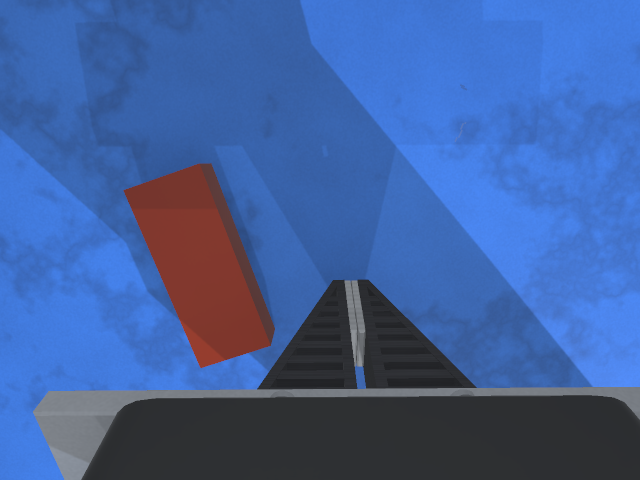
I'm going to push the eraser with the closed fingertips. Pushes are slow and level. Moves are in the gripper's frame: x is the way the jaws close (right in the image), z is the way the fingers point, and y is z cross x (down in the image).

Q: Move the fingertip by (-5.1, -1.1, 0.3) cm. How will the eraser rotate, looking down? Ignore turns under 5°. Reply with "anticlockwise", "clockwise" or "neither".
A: clockwise
